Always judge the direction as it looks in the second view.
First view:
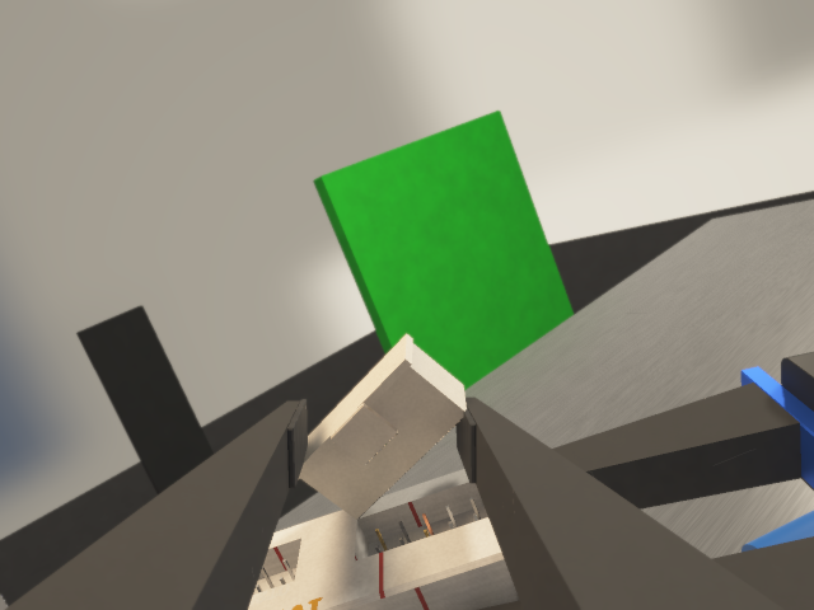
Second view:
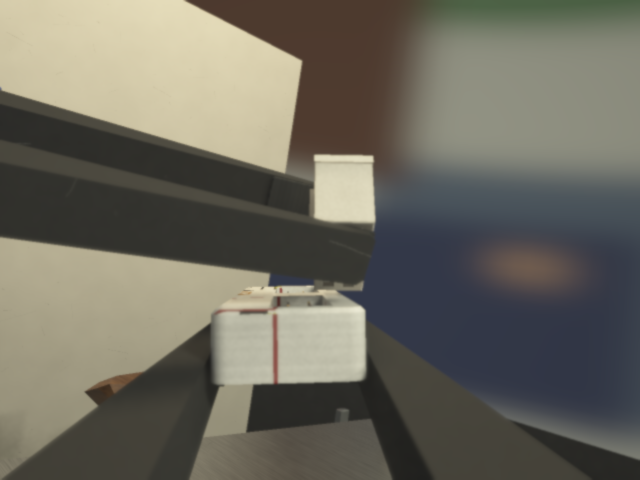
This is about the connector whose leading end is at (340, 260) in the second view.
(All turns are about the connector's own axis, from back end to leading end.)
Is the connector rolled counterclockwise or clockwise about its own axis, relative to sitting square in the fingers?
counterclockwise
